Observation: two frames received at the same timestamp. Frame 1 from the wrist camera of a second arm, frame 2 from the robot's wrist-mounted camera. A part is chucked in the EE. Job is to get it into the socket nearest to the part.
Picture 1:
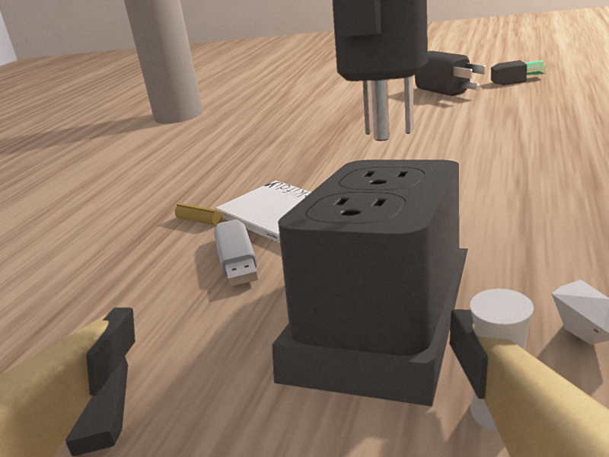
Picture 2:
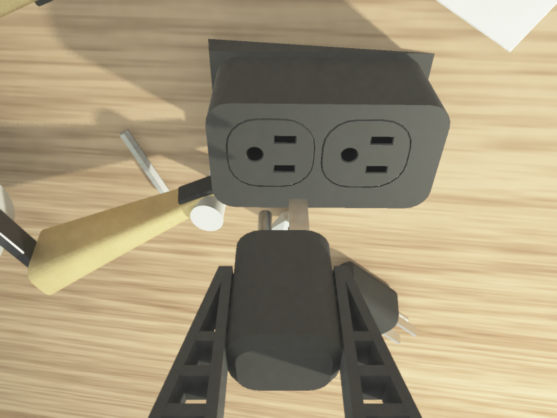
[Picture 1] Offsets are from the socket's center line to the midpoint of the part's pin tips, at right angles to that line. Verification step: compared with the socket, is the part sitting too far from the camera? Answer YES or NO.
YES
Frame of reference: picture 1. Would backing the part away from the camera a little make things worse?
Yes
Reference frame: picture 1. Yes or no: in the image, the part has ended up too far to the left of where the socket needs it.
No
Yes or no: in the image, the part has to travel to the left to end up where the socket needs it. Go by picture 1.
Yes
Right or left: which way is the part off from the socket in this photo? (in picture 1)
It's off to the right.
